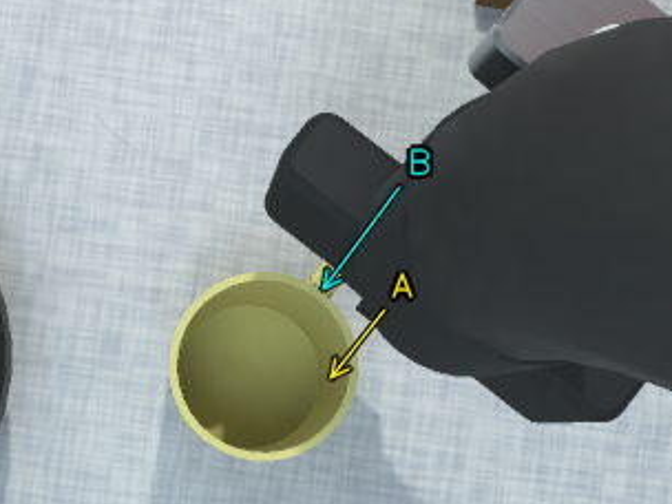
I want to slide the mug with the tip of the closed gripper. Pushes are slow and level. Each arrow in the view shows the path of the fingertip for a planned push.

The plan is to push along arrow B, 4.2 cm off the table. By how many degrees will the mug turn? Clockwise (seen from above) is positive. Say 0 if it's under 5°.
0
